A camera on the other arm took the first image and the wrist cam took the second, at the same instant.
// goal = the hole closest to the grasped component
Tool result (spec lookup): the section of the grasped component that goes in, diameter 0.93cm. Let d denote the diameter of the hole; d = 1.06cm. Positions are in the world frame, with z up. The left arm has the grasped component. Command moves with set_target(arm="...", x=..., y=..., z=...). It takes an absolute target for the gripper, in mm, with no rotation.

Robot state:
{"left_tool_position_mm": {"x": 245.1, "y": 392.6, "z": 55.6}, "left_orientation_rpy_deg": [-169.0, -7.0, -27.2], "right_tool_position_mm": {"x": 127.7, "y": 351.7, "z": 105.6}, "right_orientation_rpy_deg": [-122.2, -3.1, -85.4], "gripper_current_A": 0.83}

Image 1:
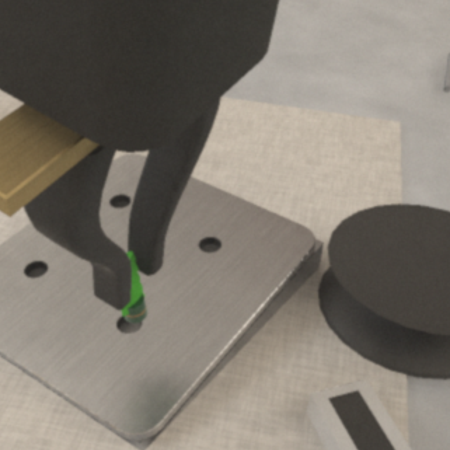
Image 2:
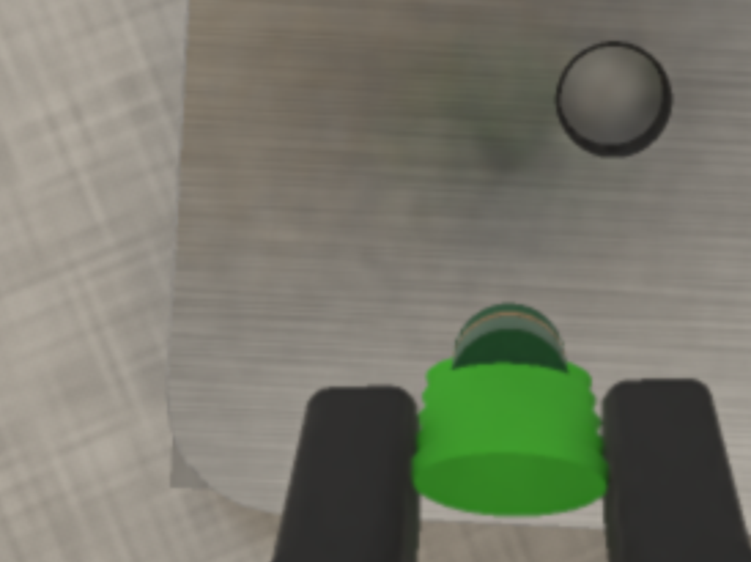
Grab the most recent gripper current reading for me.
0.83 A
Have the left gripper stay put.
set_target(arm="left", x=245.1, y=392.6, z=55.6)
